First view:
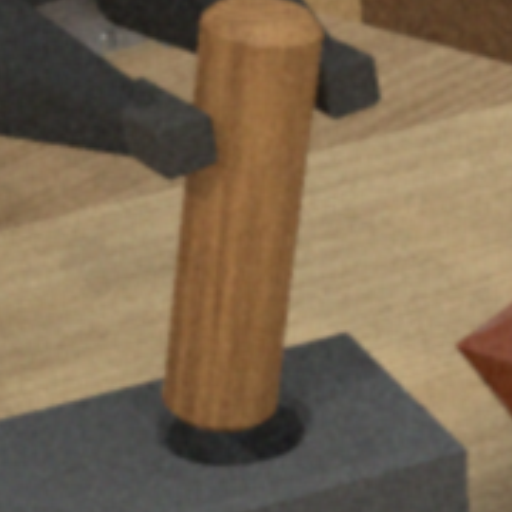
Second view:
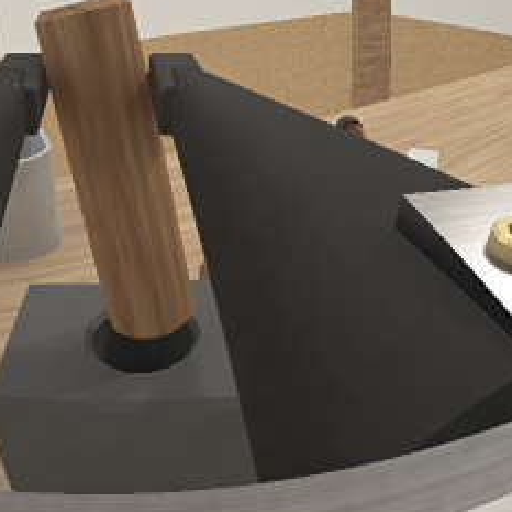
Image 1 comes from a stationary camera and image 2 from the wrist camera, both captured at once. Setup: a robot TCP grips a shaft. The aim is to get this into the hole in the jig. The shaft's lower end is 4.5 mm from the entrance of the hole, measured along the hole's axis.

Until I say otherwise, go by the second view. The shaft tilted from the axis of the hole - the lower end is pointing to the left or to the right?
right
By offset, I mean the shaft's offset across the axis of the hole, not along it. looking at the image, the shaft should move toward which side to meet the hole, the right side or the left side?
the left side
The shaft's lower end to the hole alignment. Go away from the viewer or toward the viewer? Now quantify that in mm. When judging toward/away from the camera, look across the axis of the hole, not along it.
0.2 mm toward
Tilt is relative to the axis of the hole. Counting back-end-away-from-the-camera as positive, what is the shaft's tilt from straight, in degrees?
5 degrees
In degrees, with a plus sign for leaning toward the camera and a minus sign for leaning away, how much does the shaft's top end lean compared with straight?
-5°
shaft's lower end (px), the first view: (218, 408)
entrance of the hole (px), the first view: (234, 425)
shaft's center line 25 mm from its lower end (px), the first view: (232, 284)
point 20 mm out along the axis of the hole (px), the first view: (228, 326)
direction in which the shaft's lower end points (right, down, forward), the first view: [-0.12, 0.92, 0.37]
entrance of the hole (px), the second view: (142, 333)
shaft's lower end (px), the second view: (153, 318)
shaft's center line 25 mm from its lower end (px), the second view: (132, 229)
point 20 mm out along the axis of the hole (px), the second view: (137, 268)
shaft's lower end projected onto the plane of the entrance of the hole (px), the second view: (154, 332)
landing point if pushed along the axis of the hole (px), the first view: (219, 430)
